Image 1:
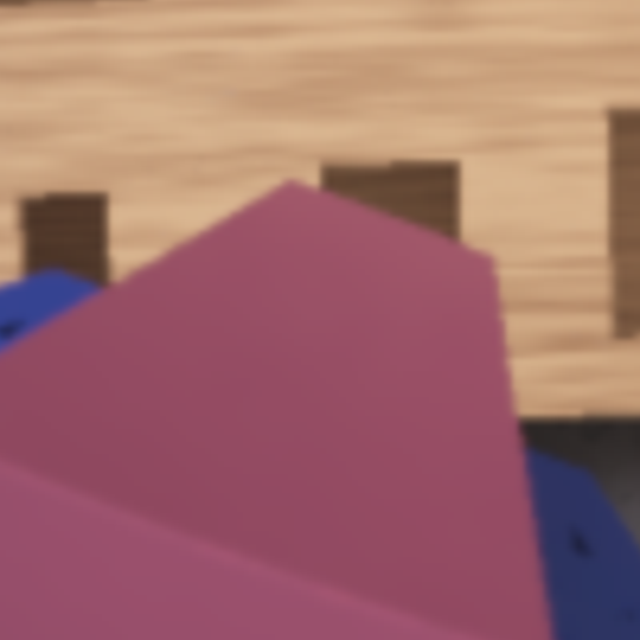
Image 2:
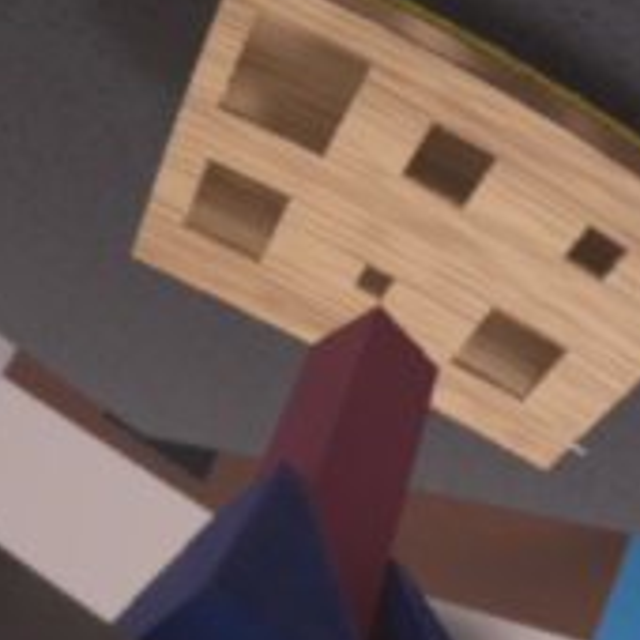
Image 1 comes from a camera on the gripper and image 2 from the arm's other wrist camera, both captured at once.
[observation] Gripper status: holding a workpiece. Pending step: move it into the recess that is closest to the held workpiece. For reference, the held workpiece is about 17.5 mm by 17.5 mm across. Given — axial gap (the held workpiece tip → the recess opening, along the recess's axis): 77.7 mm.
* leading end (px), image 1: x=355, y=318
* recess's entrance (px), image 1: x=391, y=232
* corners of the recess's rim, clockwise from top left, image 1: x=318, y=163, x=459, y=159, x=464, y=300, x=324, y=304
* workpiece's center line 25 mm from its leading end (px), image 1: x=326, y=382
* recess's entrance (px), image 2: x=448, y=166
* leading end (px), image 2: x=375, y=354
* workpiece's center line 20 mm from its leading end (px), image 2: x=350, y=427
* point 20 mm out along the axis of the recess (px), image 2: x=434, y=203
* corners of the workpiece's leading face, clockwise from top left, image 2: x=312, y=343, x=379, y=303, x=440, y=367, x=372, y=401
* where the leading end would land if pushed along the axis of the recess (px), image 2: x=445, y=167
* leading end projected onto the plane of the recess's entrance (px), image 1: x=394, y=226
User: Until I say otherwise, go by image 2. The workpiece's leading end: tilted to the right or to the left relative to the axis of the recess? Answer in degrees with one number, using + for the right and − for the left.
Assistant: -1
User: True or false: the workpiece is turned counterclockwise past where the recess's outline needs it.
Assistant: False
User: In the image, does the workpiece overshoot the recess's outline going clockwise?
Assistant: Yes.
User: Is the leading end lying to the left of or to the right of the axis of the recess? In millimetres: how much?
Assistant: 0.6 mm left
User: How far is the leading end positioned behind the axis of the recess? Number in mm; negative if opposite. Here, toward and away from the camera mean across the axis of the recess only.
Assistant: 0.6
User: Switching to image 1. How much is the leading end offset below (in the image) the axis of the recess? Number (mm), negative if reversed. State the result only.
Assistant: -0.7
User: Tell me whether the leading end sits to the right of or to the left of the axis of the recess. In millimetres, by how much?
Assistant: 0.5 mm right
